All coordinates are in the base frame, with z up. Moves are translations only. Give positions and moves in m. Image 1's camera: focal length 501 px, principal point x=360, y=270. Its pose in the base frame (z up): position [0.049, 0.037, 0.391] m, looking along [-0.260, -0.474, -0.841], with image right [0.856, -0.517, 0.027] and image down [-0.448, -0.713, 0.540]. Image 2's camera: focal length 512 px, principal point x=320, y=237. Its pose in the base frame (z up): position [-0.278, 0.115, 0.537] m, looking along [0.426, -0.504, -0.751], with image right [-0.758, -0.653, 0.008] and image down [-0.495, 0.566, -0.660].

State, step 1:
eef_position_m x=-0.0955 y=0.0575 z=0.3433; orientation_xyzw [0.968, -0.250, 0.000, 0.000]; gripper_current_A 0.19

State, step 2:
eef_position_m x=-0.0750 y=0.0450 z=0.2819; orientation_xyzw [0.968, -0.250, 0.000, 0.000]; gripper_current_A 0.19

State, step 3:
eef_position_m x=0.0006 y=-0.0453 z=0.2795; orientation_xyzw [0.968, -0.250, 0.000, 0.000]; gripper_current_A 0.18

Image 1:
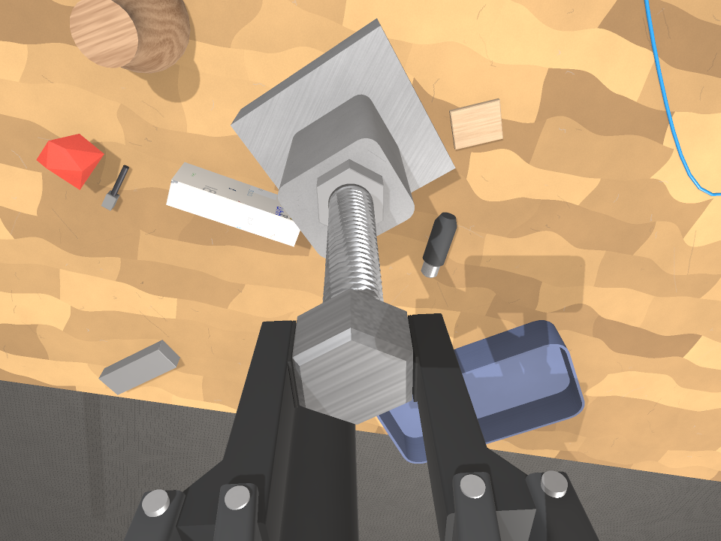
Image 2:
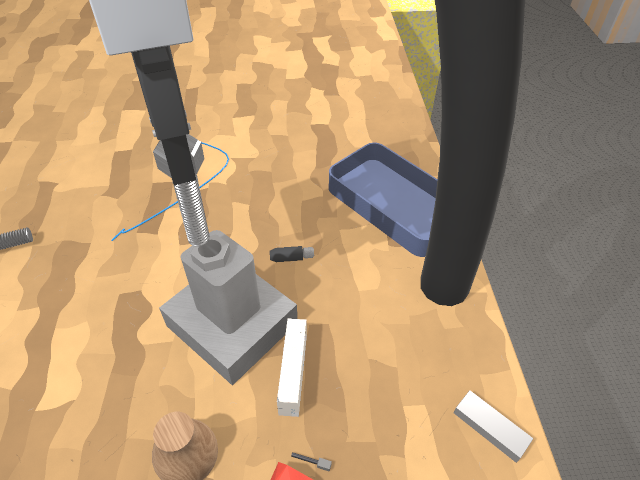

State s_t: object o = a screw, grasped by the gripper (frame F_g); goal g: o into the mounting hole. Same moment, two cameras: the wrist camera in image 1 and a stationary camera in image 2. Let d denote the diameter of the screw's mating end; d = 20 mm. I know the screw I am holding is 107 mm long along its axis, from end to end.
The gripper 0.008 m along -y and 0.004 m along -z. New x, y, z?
x=0.0006 y=-0.0533 z=0.2755
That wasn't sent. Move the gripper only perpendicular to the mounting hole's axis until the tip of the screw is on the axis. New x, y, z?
x=-0.0034 y=-0.0514 z=0.2795
